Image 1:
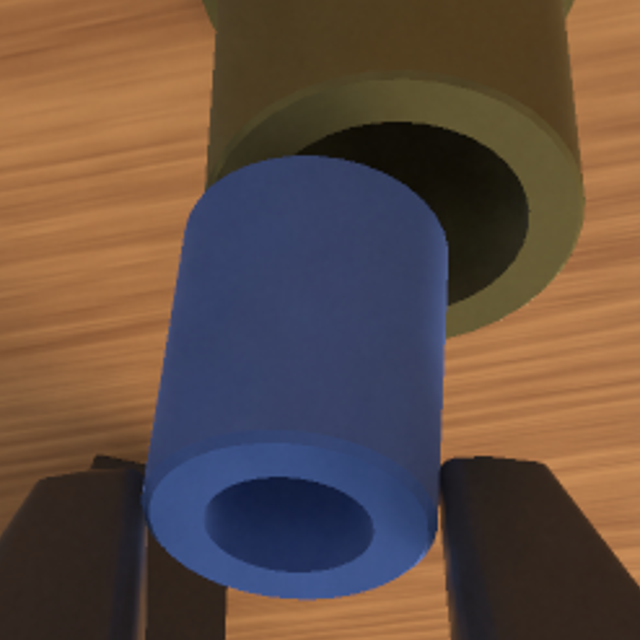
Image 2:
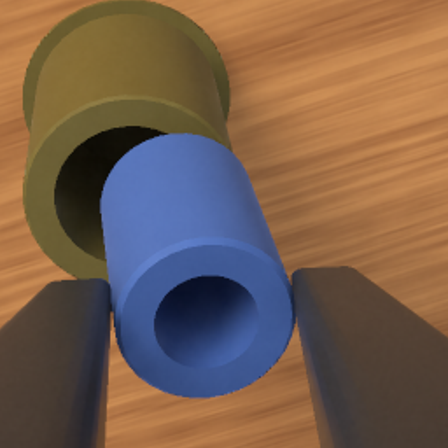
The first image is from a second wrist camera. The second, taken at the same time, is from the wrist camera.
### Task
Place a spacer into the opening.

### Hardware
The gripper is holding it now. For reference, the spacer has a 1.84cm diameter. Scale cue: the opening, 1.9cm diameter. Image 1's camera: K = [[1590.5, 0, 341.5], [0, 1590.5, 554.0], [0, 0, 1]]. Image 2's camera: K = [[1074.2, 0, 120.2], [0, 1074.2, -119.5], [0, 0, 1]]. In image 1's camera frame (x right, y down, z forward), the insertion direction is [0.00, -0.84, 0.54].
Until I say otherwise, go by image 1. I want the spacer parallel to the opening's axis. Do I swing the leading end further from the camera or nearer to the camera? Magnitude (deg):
0°

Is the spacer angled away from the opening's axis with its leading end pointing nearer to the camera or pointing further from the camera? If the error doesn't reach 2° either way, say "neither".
neither

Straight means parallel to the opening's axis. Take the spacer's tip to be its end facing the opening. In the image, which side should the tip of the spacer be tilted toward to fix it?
Left

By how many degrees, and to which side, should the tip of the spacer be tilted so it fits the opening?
4° to the left

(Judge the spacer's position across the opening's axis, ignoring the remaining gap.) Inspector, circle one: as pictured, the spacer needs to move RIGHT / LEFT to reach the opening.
Right
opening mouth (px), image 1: [393, 225]
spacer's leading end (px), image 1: [315, 255]
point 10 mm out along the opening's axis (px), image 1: [395, 334]
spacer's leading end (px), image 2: [177, 203]
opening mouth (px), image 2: [131, 197]
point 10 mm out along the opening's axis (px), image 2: [133, 242]
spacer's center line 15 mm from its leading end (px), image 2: [195, 277]
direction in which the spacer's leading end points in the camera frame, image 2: [-0.08, -0.23, 0.97]
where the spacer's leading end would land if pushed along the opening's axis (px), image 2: [175, 192]
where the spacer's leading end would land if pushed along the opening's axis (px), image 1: [316, 226]

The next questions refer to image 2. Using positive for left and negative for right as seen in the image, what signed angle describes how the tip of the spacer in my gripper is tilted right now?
4°

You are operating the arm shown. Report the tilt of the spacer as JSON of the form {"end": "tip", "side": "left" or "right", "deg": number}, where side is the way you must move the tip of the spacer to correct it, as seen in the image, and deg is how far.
{"end": "tip", "side": "right", "deg": 4}
